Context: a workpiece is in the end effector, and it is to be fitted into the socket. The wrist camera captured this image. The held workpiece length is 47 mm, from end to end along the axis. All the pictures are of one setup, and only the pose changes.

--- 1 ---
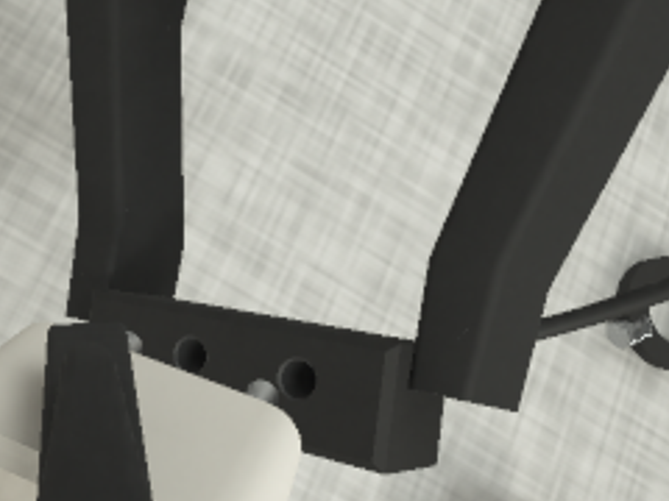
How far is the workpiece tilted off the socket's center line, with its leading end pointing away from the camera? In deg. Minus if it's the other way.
+14.1

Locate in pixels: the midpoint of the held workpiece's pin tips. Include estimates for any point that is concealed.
[194, 368]

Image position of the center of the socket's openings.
[241, 367]

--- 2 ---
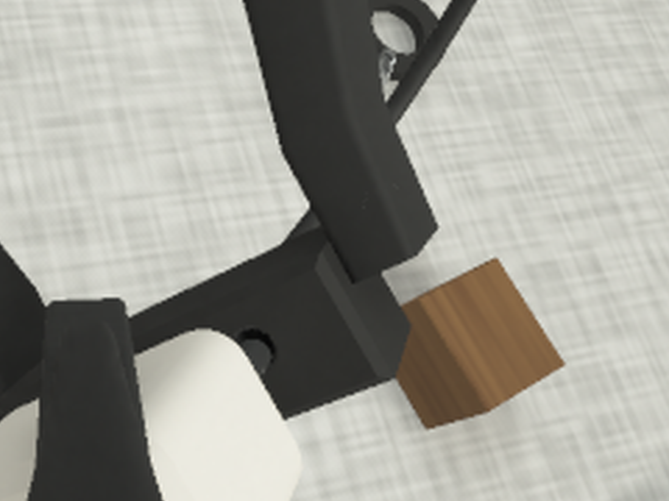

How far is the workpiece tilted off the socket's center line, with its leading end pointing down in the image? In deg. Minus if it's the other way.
+0.1

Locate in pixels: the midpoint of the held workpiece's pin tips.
[194, 379]

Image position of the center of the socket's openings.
[192, 375]

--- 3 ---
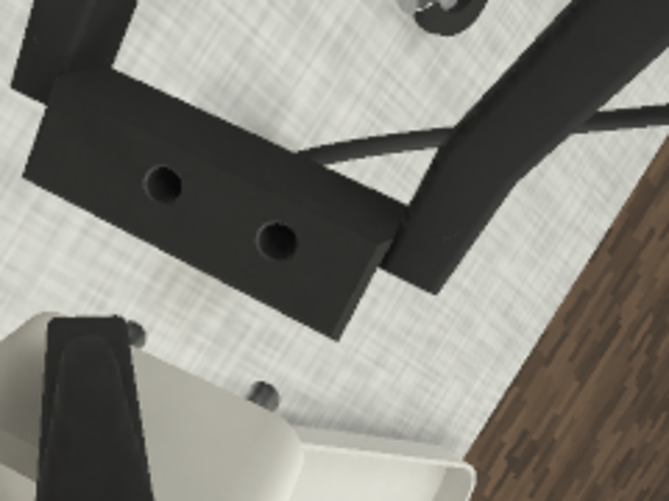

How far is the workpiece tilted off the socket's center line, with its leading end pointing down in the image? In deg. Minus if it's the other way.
-0.6

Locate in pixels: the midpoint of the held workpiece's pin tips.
[197, 364]

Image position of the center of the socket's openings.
[219, 213]

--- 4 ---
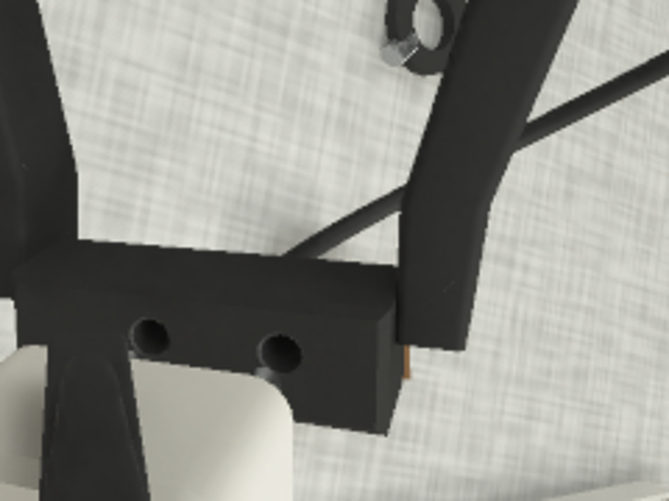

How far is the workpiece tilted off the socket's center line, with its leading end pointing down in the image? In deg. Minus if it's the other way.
0.0

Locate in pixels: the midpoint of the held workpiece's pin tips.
[194, 371]

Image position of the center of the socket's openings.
[213, 346]

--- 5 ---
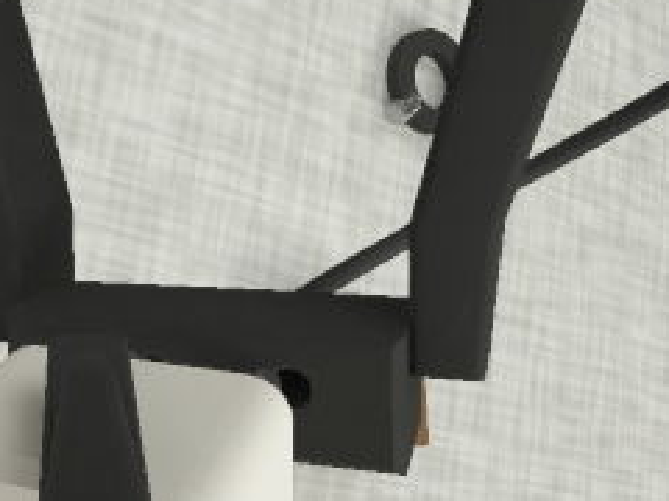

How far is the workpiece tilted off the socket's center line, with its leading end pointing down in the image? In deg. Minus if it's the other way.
-4.0

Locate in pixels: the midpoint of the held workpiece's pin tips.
[194, 371]

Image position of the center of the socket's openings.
[217, 383]

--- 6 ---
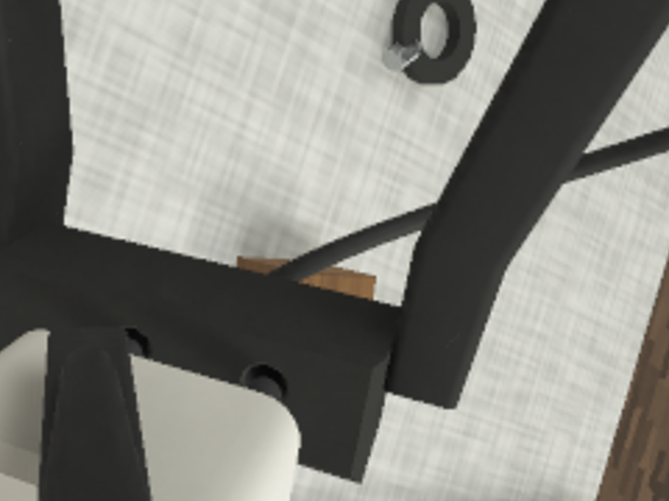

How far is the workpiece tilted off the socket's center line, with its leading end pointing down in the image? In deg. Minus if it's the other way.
-0.2

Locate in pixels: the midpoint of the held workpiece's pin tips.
[195, 370]

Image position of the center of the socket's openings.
[195, 366]
